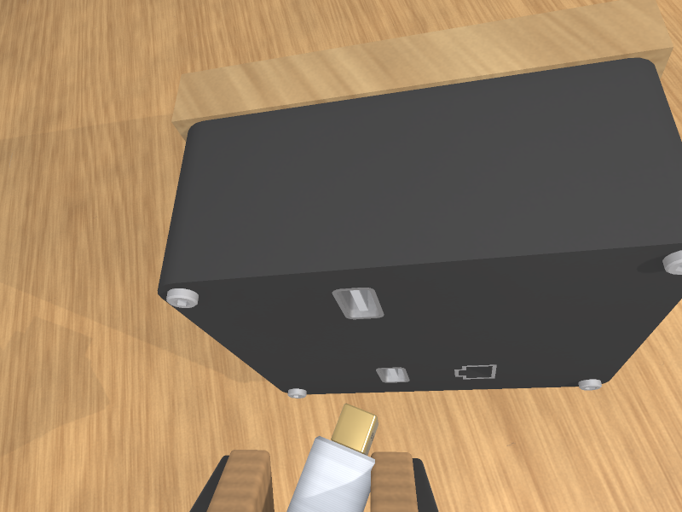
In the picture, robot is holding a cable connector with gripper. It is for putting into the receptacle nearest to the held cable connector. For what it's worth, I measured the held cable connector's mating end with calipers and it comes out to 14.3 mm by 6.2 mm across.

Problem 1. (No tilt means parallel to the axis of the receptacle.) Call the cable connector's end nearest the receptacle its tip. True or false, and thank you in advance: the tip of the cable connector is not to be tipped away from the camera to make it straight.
False
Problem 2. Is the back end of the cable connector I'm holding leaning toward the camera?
No.
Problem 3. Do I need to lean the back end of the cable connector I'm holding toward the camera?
Yes.
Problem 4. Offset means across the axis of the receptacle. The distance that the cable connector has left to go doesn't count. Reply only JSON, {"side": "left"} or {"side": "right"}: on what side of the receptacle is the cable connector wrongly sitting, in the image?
{"side": "right"}
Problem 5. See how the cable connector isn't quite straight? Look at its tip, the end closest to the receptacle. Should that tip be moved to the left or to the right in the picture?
Left
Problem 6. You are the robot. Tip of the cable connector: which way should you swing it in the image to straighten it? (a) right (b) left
b
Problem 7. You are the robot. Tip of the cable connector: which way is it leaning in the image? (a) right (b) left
a
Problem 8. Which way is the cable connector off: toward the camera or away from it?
Toward the camera, 3 mm.
